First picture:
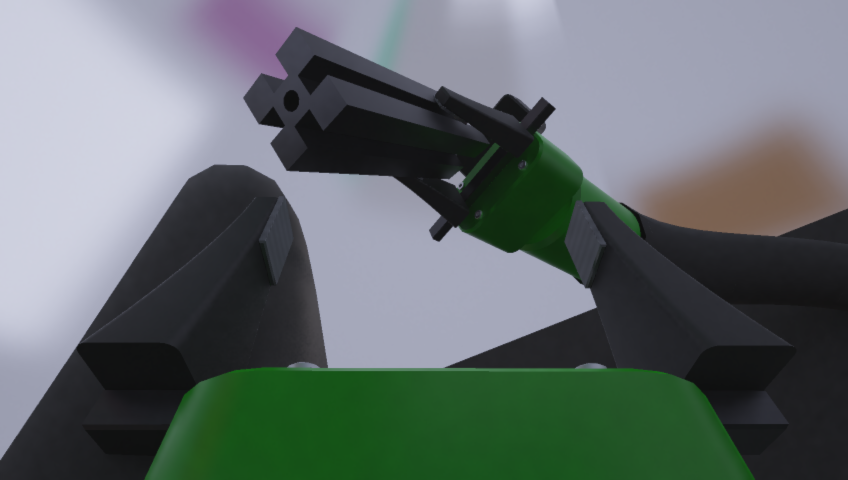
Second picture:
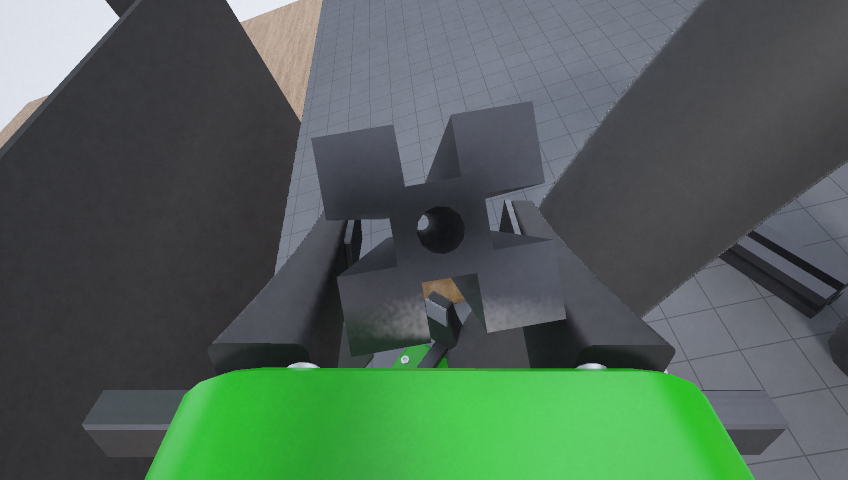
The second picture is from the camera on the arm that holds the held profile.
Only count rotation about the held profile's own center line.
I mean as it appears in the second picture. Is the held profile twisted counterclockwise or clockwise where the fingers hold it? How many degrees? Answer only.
11 degrees counterclockwise
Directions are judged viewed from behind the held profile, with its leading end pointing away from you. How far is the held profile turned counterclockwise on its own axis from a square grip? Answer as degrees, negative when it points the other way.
11
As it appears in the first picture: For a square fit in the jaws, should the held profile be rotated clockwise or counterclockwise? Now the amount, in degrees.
11 degrees counterclockwise
